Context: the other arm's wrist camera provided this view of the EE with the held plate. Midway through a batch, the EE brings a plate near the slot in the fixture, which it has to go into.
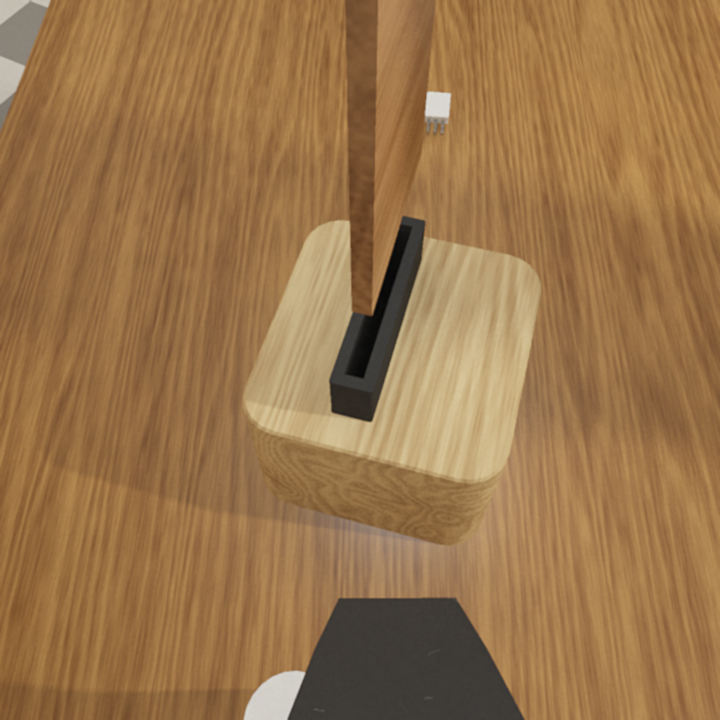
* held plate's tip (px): (389, 226)
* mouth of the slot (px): (380, 295)
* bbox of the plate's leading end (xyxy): [351, 149, 421, 316]
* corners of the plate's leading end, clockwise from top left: (404, 149), (421, 153), (371, 316), (351, 312)
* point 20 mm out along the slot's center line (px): (382, 235)
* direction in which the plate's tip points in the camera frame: [0.00, 0.52, 0.86]
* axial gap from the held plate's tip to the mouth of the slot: 23.4 mm
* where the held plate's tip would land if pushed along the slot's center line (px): (385, 299)
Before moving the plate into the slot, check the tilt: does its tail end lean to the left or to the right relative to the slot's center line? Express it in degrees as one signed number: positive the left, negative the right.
0
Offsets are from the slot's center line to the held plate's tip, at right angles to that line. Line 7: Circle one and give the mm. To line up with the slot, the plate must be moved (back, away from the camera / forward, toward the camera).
Back, away from the camera, 0.8 mm
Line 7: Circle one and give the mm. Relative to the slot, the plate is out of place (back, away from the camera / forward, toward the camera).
Forward, toward the camera, 0.8 mm
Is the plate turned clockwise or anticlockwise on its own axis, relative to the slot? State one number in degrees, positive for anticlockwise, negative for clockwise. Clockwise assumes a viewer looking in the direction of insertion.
+1
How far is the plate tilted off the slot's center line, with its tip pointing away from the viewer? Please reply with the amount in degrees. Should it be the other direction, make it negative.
0
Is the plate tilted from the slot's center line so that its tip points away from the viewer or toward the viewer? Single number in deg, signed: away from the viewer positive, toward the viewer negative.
0
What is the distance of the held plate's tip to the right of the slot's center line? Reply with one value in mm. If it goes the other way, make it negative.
+1.2
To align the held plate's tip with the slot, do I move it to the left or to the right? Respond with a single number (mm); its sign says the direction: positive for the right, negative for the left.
-1.2
